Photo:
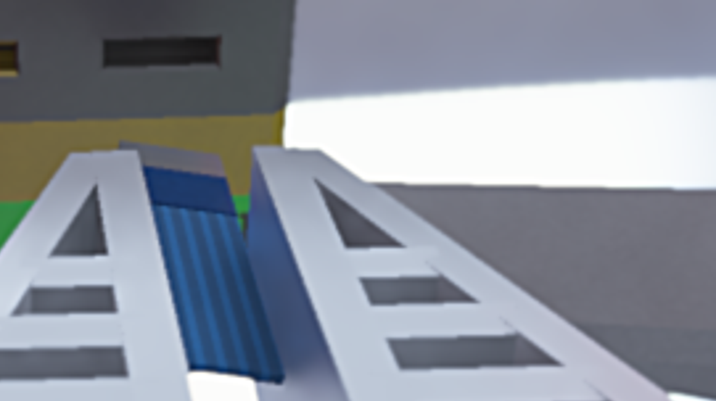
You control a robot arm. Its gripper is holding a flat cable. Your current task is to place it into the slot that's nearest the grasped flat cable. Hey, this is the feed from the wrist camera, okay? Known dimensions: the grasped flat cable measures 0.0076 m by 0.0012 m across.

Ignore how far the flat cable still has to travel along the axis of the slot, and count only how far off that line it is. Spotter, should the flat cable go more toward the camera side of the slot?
Yes
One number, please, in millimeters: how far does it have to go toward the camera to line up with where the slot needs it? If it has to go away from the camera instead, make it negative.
+4.2 mm
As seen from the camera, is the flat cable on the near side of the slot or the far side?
far
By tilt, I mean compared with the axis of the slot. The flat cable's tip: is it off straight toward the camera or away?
Away, by 4.6°.
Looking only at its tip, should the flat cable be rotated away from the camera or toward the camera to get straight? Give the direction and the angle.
Toward the camera, 4.6°
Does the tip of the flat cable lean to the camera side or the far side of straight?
It leans to the far side, by 4.6°.
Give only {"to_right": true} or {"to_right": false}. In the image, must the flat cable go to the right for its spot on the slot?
{"to_right": true}
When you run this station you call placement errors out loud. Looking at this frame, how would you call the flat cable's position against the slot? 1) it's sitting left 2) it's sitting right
1
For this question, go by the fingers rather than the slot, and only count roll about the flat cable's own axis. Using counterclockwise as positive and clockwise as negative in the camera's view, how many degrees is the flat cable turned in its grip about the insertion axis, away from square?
-10.8°
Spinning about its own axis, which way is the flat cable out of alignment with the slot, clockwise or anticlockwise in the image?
It's out clockwise.
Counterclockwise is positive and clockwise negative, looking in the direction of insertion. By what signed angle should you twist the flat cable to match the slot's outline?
+10.8°
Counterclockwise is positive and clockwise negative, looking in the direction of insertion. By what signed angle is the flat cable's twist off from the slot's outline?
-10.8°
